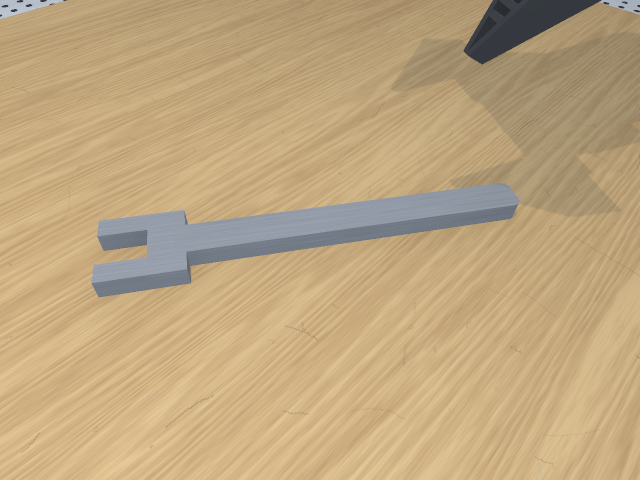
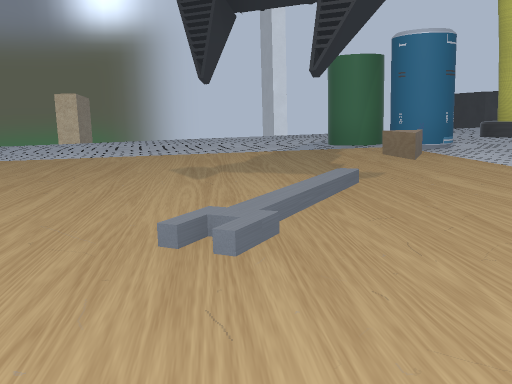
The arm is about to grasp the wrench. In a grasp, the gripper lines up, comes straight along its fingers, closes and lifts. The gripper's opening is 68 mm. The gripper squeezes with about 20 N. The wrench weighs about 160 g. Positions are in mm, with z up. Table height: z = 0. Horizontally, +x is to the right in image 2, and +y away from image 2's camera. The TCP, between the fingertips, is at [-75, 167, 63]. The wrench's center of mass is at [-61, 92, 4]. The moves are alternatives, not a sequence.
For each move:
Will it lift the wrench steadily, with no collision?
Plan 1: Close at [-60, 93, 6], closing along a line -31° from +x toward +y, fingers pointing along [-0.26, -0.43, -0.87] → Yes.
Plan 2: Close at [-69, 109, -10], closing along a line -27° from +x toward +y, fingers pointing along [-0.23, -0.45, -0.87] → No.
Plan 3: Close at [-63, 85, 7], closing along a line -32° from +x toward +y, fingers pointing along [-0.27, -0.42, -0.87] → Yes.
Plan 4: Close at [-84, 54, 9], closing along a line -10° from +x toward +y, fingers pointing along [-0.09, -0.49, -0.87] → No.
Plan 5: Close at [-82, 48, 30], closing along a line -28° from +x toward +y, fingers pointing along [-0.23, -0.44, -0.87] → No.
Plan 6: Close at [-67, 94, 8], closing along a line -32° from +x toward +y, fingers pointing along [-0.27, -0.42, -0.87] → Yes.
